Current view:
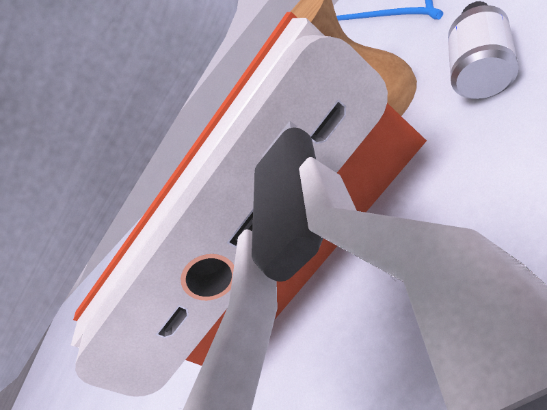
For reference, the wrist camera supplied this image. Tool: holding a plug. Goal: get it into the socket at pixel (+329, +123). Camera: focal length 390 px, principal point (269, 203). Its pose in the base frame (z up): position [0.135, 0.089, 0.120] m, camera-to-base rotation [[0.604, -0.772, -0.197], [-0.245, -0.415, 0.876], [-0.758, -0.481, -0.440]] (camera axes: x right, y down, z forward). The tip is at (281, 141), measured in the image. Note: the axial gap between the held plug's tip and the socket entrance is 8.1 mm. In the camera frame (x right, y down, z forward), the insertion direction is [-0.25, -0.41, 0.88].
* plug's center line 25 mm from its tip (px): (285, 188)
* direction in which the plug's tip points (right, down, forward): [-0.01, -0.59, 0.80]
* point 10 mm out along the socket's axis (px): (341, 131)
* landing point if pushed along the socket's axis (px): (274, 135)
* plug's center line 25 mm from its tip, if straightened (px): (309, 169)
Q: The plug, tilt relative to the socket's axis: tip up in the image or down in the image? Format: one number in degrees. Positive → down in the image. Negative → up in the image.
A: -11
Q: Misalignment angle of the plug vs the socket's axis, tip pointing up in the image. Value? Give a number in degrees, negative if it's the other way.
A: 11
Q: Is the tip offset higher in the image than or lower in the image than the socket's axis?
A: lower
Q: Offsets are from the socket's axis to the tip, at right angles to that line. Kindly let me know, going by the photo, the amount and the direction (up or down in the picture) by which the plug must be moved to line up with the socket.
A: Up, 2 mm
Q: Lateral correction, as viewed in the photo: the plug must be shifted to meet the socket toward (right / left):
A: Right
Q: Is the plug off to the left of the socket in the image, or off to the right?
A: It's off to the left.
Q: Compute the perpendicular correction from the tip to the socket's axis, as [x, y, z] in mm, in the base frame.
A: [13.5, 0.0, -13.0]
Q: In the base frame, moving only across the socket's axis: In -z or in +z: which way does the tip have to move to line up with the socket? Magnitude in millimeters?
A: 13 mm -z
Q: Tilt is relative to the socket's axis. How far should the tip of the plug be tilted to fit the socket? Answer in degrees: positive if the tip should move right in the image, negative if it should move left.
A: -13°
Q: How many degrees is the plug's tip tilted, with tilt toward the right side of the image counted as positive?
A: 13°
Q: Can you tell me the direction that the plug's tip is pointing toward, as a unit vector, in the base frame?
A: [0.29, 0.95, -0.06]
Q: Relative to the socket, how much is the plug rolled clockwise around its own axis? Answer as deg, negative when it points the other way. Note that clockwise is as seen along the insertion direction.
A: -4
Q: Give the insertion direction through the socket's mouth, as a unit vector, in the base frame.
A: [0.00, 1.00, 0.00]
